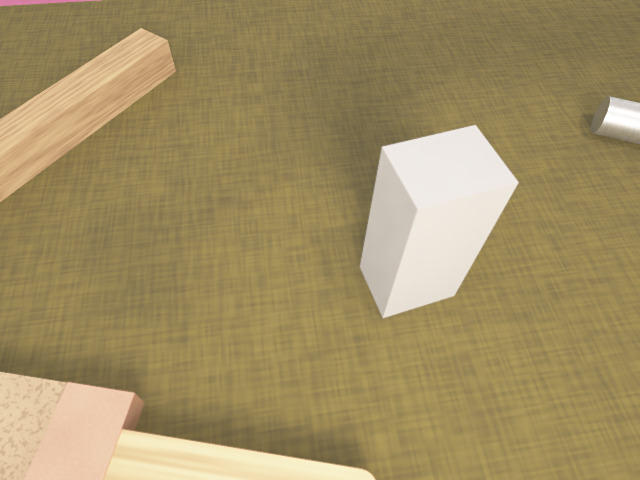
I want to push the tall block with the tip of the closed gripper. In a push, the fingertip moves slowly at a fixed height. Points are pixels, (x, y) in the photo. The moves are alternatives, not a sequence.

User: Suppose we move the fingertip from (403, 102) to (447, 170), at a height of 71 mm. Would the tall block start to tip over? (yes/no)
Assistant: yes

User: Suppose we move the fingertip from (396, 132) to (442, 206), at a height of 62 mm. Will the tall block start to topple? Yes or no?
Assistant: Yes
